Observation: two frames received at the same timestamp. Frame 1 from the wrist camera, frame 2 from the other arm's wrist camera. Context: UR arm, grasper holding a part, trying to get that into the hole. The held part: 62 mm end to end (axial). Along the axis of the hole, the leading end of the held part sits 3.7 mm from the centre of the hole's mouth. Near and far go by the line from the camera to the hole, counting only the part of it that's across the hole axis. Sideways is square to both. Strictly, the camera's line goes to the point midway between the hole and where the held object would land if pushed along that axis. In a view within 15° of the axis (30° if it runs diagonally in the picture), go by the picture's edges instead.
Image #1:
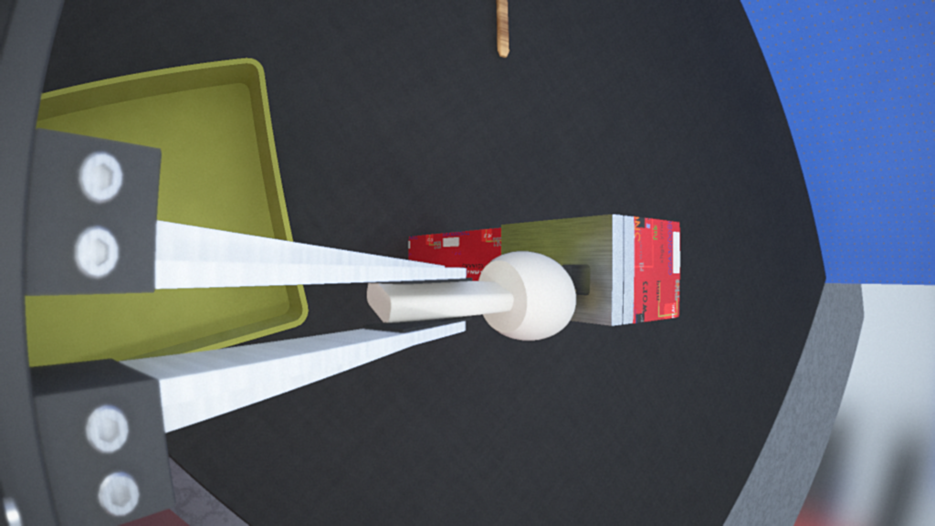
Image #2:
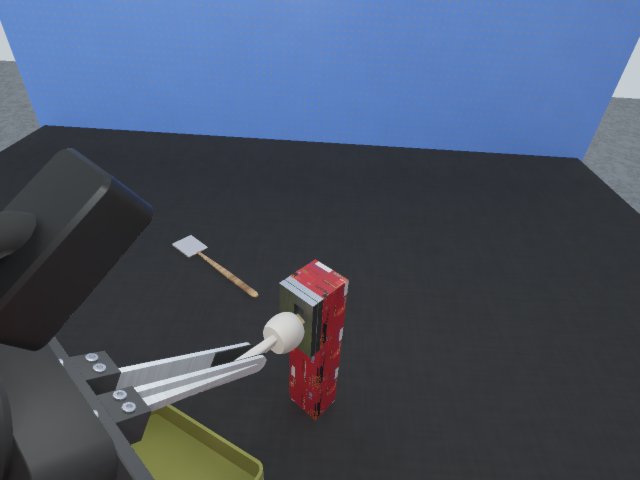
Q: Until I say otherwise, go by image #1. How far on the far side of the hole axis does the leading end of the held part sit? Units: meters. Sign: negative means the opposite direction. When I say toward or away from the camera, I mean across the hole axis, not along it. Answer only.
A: 0.0026

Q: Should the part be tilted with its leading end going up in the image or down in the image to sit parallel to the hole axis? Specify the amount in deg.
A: 0.3° up

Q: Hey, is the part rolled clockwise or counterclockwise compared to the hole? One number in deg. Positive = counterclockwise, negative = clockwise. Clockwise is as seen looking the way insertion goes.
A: -21.7

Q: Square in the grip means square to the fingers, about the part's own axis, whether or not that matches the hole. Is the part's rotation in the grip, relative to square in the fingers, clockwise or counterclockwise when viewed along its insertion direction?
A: Clockwise

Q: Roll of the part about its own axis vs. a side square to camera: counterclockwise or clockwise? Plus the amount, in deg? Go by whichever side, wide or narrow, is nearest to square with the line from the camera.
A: 26.3° clockwise
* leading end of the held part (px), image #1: (561, 294)
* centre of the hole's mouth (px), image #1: (575, 279)
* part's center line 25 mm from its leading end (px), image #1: (498, 296)
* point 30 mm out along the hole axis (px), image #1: (499, 281)
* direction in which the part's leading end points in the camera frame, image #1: [0.83, 0.01, 0.56]
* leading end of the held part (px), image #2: (299, 321)
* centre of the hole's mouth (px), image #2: (298, 312)
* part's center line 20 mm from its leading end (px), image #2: (277, 337)
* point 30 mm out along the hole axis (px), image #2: (266, 336)
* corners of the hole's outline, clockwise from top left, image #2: (293, 302), (303, 309), (303, 322), (293, 315)
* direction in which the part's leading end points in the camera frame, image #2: [0.68, -0.40, 0.62]
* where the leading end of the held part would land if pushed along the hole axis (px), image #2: (303, 318)
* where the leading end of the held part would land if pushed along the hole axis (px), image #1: (569, 293)
